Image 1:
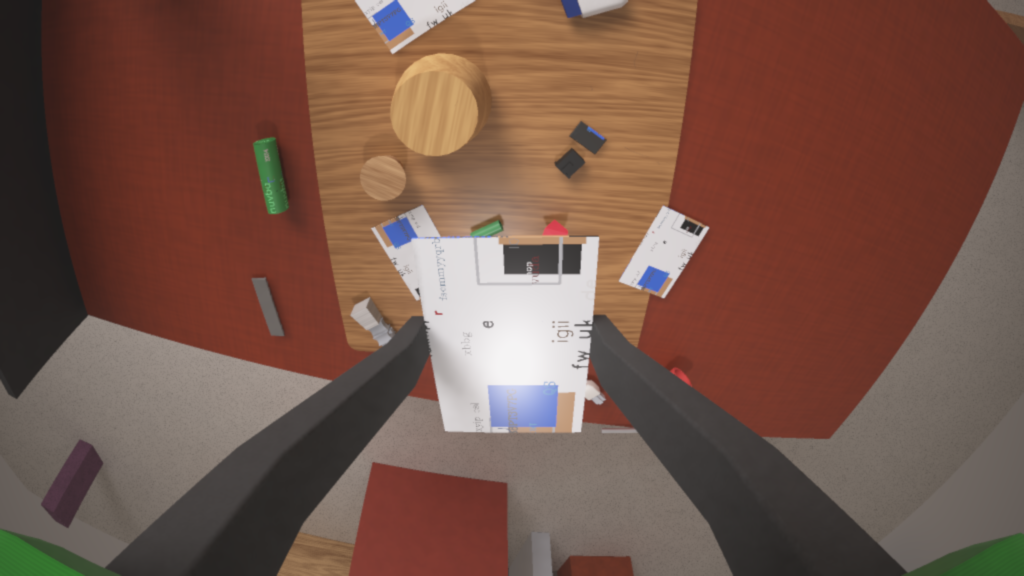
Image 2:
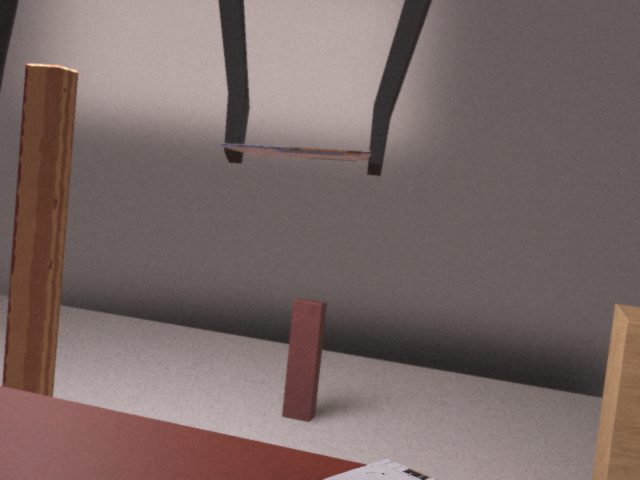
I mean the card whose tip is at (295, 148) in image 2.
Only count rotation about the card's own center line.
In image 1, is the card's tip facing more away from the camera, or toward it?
away

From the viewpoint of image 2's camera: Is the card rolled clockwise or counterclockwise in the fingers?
counterclockwise

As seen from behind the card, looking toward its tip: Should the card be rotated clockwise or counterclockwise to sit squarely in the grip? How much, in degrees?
counterclockwise, 1.8 degrees
